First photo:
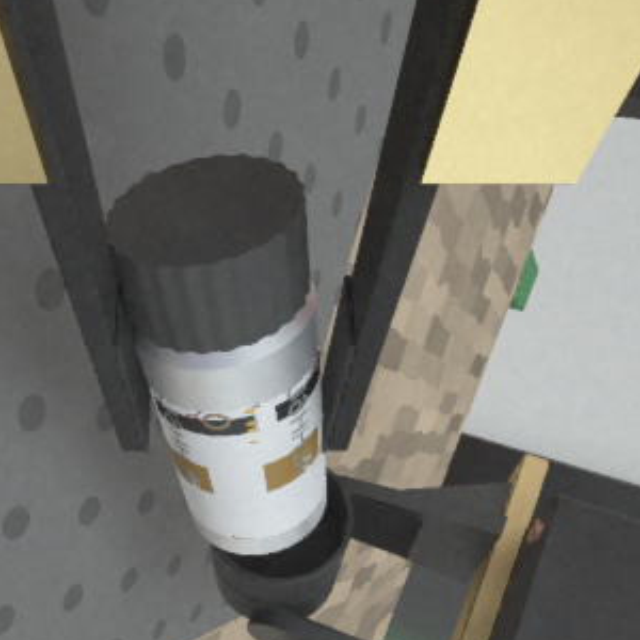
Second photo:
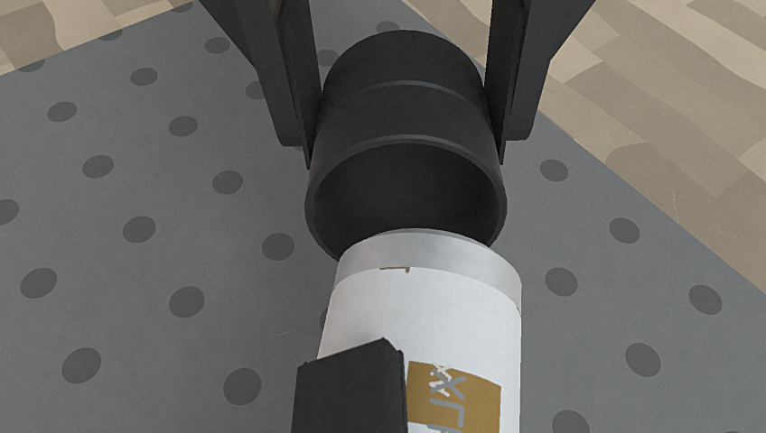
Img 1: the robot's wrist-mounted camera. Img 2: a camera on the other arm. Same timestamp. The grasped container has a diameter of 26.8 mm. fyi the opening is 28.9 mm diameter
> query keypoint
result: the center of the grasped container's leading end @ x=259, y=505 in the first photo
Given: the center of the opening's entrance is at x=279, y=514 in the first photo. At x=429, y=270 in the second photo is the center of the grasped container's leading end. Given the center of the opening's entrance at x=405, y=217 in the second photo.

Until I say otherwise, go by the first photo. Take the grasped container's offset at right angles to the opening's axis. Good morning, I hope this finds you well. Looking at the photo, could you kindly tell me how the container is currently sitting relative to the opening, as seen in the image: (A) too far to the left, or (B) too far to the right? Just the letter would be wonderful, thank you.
A
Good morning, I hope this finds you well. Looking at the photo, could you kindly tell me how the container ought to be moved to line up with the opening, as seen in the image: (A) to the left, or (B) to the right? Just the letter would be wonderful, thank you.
B
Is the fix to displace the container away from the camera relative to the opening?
Yes
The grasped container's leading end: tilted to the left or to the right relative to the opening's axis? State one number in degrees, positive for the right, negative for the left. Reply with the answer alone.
+8
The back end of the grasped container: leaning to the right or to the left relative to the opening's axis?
Left
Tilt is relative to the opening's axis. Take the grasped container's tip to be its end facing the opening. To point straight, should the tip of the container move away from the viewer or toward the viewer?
away
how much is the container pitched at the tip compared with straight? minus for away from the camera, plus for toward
+12°
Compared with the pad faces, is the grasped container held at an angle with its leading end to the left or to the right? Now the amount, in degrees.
9° right
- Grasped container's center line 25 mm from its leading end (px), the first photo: x=241, y=411
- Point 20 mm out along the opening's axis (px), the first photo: x=283, y=466
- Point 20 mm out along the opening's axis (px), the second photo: x=407, y=325
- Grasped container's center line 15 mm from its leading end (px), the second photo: x=417, y=367
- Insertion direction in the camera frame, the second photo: [0.01, -0.69, 0.72]
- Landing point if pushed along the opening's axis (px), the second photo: x=427, y=231
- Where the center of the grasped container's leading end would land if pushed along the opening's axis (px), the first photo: x=258, y=521
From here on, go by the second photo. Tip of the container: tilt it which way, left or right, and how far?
9° to the left
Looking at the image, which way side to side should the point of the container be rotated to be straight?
Left
